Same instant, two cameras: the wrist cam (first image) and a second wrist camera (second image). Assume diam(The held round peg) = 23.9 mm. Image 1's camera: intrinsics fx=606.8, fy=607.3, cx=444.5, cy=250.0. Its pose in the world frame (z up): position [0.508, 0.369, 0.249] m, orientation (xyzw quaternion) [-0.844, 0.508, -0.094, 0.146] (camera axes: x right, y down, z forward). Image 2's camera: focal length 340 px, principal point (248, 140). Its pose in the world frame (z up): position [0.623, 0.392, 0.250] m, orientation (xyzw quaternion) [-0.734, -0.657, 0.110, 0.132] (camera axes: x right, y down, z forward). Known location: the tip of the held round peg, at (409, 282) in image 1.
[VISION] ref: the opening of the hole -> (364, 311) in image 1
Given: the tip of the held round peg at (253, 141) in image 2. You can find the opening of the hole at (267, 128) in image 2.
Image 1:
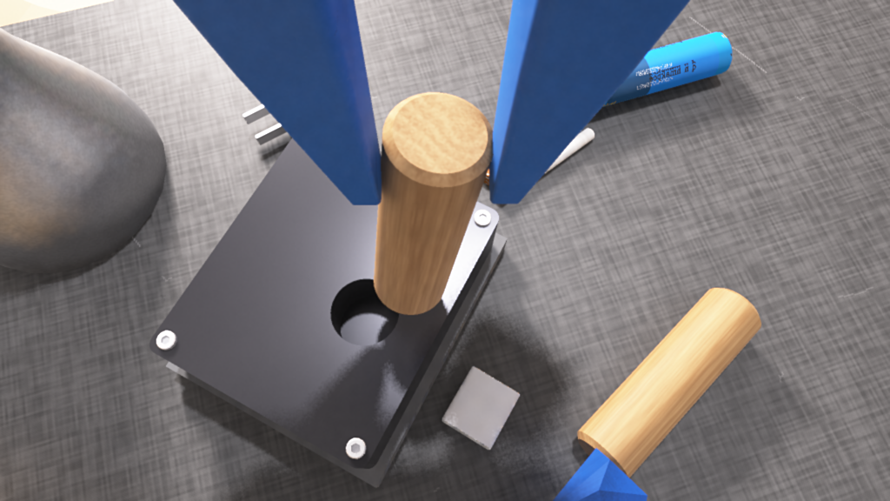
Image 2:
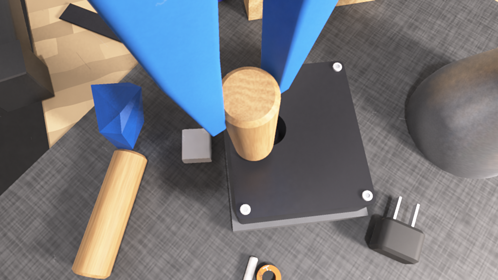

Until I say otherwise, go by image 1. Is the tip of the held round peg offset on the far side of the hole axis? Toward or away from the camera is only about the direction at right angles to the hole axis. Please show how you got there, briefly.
Image 1: tip at (409, 282), hole at (364, 311)
Image 2: tip at (253, 141), hole at (267, 128)
Let g be the gap along the axis, d the offset away from image 1's camera, and s the offset to the right in image 1
s ≈ 17.3 mm
In image 1 it looks 2.4 mm out along the axis: 0.27 g + 0.95 d - 0.14 s = 2.4
In image 2 it looks -9.3 mm out along the axis: 0.37 g - 0.43 d - 0.82 s = -9.3
Solving: g = 14.4 mm, d = 1.0 mm
Answer: yes
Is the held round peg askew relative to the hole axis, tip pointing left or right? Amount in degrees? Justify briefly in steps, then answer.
Tip at (409, 282)
50 mm back along its center line: (424, 211)
If it were straight, that would be at (401, 225)
The difference has a component of 26.8 px right
At about 3.89 px/mm, that's 26.8 / 3.89 = 6.9 mm
Its top leans asin(6.9 / 50) = 8° that way, so its tip points left
Answer: left, 8 degrees
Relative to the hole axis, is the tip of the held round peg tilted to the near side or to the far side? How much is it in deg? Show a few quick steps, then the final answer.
Tip at (409, 282)
50 mm back along its center line: (424, 211)
If it were straight, that would be at (401, 225)
The difference has a component of 8.0 px to the far side
At about 3.61 px/mm, that's 8.0 / 3.61 = 2.2 mm
Its top leans asin(2.2 / 50) = 3° that way, so its tip points to the near side
Answer: near side, 3 degrees
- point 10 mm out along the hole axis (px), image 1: (361, 304)
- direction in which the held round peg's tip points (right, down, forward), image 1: [-0.13, 0.42, 0.90]
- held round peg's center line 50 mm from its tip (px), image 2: (251, 120)
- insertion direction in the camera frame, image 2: [-0.01, 0.34, 0.94]
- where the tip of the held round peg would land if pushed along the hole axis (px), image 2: (253, 149)
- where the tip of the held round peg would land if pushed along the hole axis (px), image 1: (411, 294)
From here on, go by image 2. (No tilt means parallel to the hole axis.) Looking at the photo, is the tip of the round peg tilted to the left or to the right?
To the right.
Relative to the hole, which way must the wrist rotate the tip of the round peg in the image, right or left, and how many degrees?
Left, 2 degrees
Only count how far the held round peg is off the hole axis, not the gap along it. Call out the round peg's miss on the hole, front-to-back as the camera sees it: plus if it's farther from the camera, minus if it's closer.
-15.5 mm
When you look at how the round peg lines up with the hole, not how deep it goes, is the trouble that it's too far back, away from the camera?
No
